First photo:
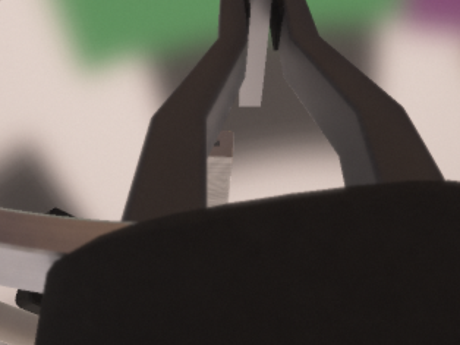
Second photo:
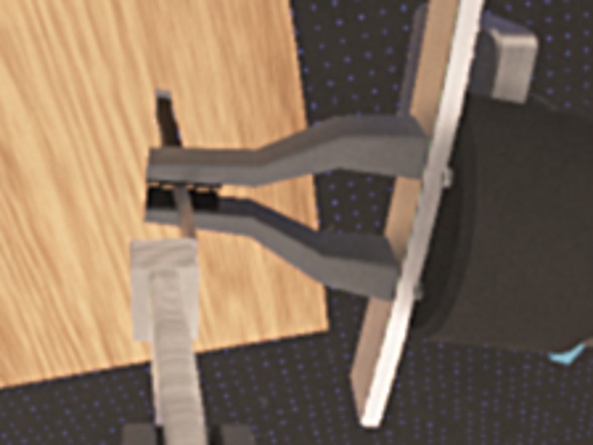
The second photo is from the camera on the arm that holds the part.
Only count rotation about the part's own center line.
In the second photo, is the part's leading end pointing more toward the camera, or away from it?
Away

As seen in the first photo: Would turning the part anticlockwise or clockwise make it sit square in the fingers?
Anticlockwise
